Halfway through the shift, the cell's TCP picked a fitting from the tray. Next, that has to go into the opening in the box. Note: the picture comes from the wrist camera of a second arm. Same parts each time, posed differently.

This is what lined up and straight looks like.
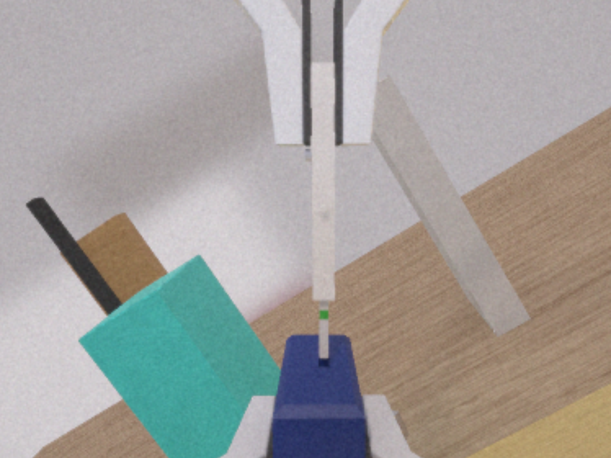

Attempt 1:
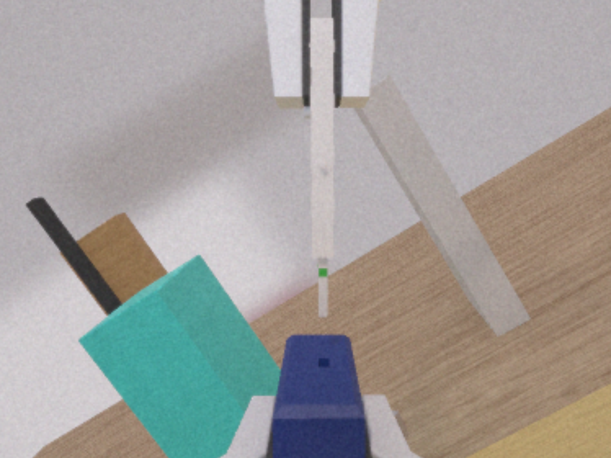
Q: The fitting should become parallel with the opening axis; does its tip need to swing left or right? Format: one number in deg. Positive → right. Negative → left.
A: 0

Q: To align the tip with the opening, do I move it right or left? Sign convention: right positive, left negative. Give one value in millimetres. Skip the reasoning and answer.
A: 0.1

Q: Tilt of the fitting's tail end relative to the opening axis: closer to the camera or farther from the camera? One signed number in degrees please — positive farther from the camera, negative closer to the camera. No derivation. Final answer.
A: 0

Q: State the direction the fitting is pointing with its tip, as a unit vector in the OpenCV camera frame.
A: [0.01, 0.99, 0.15]

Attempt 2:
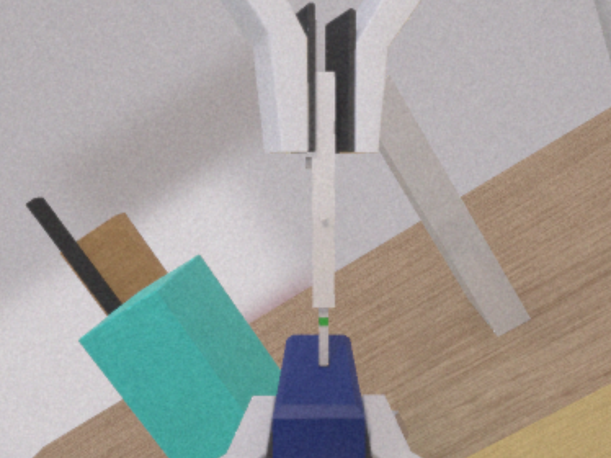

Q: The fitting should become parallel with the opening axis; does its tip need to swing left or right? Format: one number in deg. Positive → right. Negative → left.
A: 0

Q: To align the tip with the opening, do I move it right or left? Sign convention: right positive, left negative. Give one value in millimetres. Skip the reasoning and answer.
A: 0.1

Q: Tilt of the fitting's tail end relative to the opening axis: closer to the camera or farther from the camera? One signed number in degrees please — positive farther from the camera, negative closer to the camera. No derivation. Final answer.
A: 0

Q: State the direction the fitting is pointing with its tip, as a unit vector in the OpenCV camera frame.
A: [0.00, 0.99, 0.14]

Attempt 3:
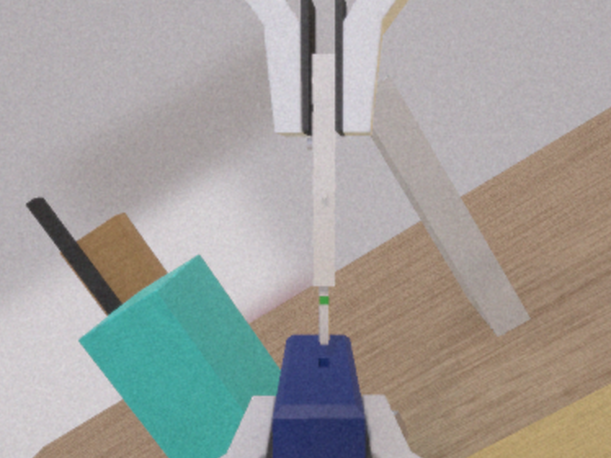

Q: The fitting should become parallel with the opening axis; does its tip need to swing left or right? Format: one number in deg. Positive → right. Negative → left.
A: 0

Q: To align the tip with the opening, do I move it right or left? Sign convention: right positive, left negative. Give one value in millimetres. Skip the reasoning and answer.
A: -0.1

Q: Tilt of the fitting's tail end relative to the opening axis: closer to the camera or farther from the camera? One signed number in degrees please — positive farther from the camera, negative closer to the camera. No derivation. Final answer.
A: 1

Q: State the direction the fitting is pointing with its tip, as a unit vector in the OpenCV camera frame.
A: [0.00, 0.99, 0.13]

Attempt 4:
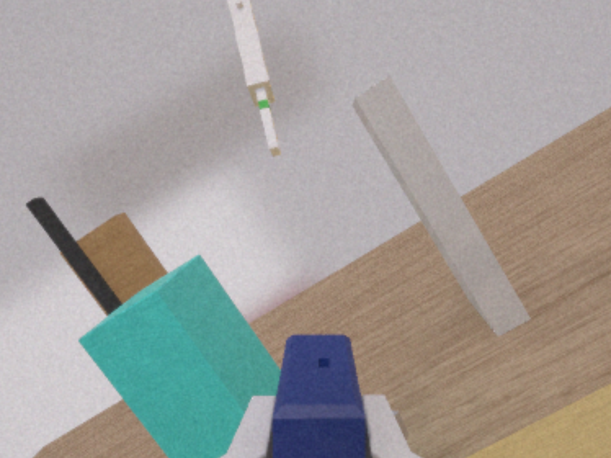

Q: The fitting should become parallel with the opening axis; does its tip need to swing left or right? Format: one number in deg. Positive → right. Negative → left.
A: -12

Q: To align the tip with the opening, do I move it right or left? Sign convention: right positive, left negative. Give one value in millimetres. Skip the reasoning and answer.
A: 9.2

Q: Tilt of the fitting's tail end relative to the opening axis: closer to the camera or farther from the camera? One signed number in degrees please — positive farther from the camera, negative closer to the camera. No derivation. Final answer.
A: 22

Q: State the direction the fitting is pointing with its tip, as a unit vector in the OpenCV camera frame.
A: [0.23, 0.95, -0.23]

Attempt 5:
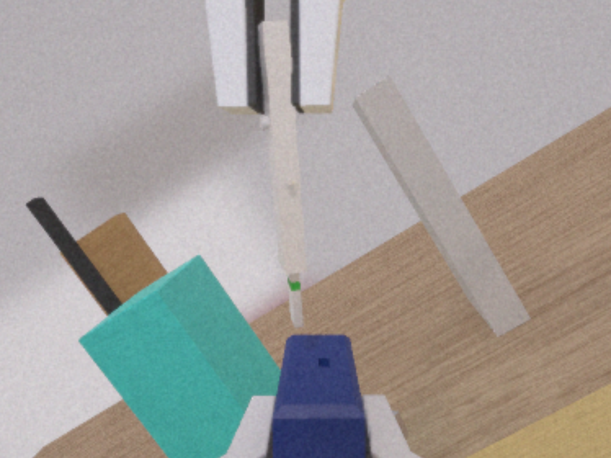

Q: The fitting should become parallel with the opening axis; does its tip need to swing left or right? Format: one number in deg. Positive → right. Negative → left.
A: -3

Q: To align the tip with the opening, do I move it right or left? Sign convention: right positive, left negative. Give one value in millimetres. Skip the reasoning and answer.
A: 5.4

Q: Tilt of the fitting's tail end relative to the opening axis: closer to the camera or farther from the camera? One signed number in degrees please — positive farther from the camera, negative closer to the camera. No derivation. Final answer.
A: -10

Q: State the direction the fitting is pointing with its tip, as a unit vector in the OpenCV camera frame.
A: [0.06, 0.95, 0.31]

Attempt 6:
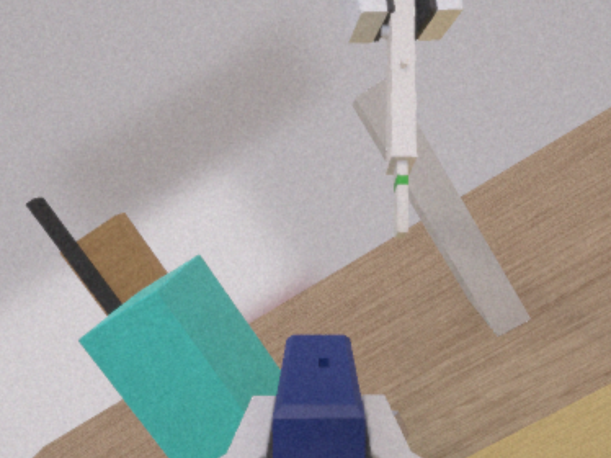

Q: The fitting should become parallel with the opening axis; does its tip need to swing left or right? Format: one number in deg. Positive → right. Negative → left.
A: 1

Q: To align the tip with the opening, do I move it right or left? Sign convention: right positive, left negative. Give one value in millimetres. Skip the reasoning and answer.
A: -14.3

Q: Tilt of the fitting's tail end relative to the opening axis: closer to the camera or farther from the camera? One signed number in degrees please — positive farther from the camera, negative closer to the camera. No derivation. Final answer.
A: 23

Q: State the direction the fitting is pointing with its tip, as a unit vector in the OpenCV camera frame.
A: [-0.04, 0.97, -0.25]

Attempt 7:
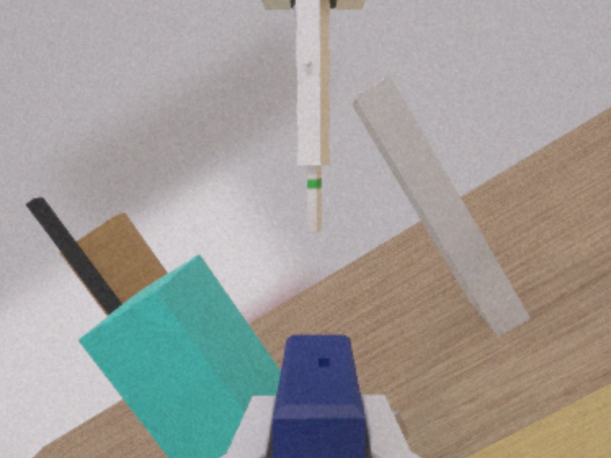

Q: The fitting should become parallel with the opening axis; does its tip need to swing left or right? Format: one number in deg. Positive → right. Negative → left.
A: 0

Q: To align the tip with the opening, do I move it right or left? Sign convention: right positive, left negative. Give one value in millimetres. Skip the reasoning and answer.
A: 1.6

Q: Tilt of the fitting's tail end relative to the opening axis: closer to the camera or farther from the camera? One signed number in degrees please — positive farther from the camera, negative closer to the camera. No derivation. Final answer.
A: 0

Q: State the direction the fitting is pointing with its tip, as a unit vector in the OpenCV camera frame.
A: [0.01, 0.99, 0.15]
